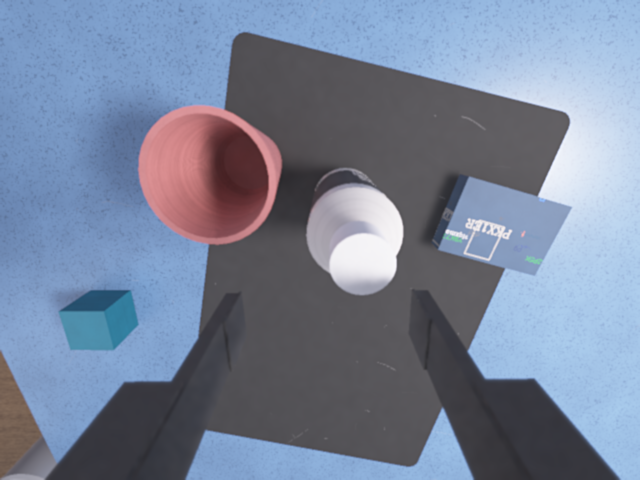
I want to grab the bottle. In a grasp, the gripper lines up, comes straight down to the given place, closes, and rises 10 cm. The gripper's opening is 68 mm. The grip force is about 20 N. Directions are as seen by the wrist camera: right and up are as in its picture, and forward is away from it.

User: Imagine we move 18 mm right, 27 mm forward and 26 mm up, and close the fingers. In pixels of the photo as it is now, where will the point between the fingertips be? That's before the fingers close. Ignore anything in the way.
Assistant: (362, 248)

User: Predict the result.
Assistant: It's held firmly, and lifts cleanly.
